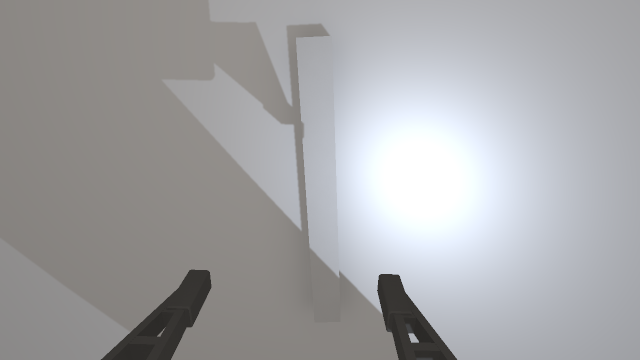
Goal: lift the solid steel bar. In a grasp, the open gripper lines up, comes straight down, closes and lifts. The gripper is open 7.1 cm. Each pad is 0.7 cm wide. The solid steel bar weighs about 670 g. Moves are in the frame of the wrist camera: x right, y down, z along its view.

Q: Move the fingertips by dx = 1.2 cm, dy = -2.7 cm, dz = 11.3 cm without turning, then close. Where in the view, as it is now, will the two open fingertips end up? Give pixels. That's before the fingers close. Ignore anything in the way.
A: [275, 199] and [367, 201]

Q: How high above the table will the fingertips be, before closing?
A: 0.8 cm

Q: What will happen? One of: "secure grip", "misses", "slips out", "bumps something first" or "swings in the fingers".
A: secure grip
